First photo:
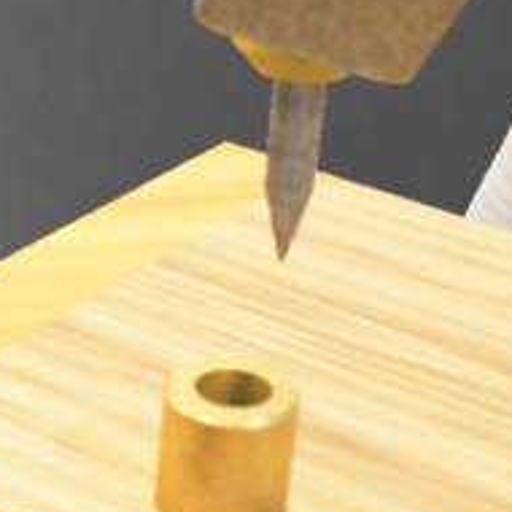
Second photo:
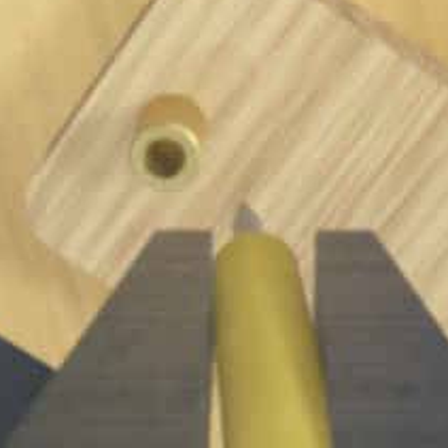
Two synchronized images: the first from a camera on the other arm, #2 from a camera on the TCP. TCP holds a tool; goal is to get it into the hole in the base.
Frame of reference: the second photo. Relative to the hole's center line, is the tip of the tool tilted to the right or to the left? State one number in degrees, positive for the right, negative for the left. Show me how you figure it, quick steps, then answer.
Tip at x=242, y=202
30 mm back along its center line: x=265, y=347
If it were straight, that would be at x=231, y=350
The difference has a component of 33.3 px to the right
At about 9.61 px/mm, that's 33.3 / 9.61 = 3.5 mm
Its back end leans asin(3.5 / 30) = 7° that way, so its tip points to the left
Final answer: -7

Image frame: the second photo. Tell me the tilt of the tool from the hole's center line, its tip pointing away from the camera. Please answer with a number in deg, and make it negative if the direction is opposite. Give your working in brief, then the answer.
Tip at x=242, y=202
30 mm back along its center line: x=265, y=347
If it were straight, that would be at x=231, y=350
The difference has a component of 7.1 px nearer to the camera
At about 8.7 px/mm, that's 7.1 / 8.7 = 0.8 mm
Its back end leans asin(0.8 / 30) = 2° that way, so its tip points further from the camera
Final answer: 2

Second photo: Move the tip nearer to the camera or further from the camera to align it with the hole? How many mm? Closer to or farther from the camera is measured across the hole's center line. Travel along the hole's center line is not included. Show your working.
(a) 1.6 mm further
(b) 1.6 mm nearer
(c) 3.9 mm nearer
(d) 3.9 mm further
The second photo: tip at x=242, y=202, hole at x=164, y=158
The first photo: tip at x=281, y=260, hole at x=233, y=388
Let g be the gap along the axis, d the offset away from the second photo's camera, and s the offset to the right in the second photo
s ≈ 11.5 mm
In the second photo it looks 3.0 mm out along the axis: 0.46 g + 0.88 d - 0.08 s = 3.0
In the first photo it looks 10.2 mm out along the axis: 0.88 g - 0.04 d + 0.48 s = 10.2
Solving: g = 5.4 mm, d = 1.6 mm
Final answer: b

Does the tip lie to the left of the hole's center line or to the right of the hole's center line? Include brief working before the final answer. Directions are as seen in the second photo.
Tip at x=242, y=202, hole at x=164, y=158
Gap along the axis ≈ 5.4 mm
Pushed straight in, it lands at x=244, y=181
Its miss has a component of 82.7 px to the right
Scale that way ≈ 7.22 px/mm
Offset = 82.7 / 7.22 = 11.5 mm
Final answer: right

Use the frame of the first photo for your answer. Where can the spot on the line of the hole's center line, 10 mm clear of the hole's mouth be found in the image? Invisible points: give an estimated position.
x=247, y=267

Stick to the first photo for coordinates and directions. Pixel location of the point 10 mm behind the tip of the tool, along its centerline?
x=294, y=133

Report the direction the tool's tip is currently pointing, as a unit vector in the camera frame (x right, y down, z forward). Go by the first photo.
[-0.02, 0.88, 0.48]

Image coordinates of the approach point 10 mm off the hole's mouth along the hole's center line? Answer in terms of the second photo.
x=155, y=195

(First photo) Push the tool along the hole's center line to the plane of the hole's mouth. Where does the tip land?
x=273, y=322
